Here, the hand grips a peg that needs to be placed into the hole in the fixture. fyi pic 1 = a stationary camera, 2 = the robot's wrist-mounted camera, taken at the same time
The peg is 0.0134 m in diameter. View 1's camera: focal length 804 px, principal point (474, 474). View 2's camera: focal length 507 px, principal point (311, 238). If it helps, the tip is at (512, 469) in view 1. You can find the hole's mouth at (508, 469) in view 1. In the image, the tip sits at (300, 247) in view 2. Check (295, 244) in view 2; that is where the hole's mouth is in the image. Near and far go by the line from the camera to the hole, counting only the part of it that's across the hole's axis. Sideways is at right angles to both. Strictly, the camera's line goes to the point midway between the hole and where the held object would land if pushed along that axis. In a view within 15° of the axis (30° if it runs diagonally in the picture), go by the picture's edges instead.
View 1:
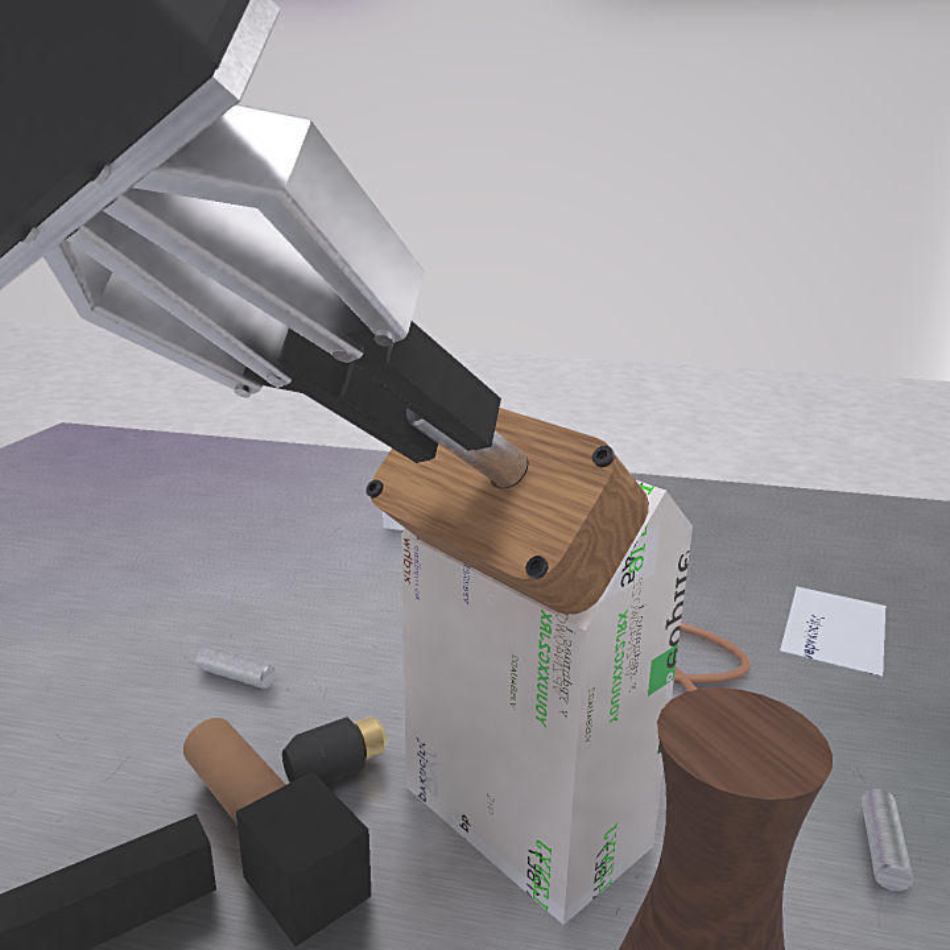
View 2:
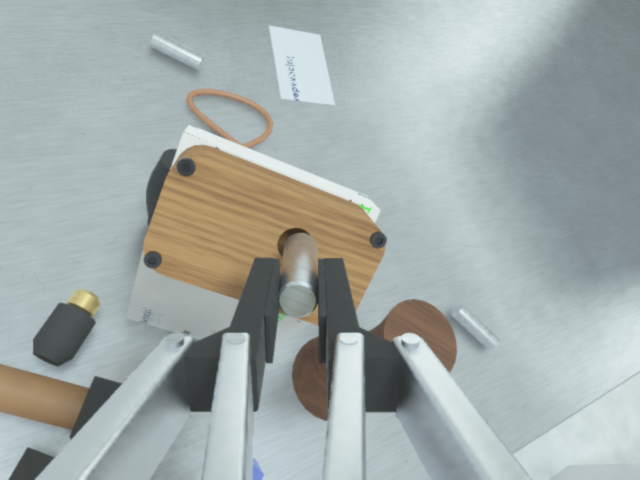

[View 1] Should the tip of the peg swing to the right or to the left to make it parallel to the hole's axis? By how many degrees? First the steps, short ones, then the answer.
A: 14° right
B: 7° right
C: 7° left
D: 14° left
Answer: Tip at (512, 469)
10 mm back along its center line: (493, 455)
If it were straight, that would be at (496, 454)
The difference has a component of 3.8 px to the left
At about 3.17 px/mm, that's 3.8 / 3.17 = 1.2 mm
Its tail end leans asin(1.2 / 10) = 7° that way, so its tip points to the right
Answer: C
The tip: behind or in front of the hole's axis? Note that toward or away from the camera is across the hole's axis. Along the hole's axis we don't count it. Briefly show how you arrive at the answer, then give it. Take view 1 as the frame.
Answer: View 1: tip at (512, 469), hole at (508, 469)
View 2: tip at (300, 247), hole at (295, 244)
Let g be the gap along the axis, d the offset away from view 1's camera, and s the offset to the right in view 1
s ≈ 0.7 mm
In view 1 it looks -0.9 mm out along the axis: 0.69 g + 0.72 d = -0.9
In view 2 it looks 1.7 mm out along the axis: 0.36 g - 0.77 d - 0.52 s = 1.7
Solving: g = 1.0 mm, d = -2.2 mm
Answer: in front
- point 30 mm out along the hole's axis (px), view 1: (459, 420)
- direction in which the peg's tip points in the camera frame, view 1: [0.63, 0.43, 0.64]
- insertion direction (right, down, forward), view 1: [0.52, 0.49, 0.70]
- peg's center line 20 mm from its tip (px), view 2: (299, 269)
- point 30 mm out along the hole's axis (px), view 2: (303, 274)
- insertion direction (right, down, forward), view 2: [-0.13, -0.34, 0.93]
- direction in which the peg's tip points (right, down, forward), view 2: [0.00, -0.38, 0.93]
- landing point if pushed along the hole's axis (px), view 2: (300, 246)
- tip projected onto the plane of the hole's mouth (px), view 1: (513, 471)
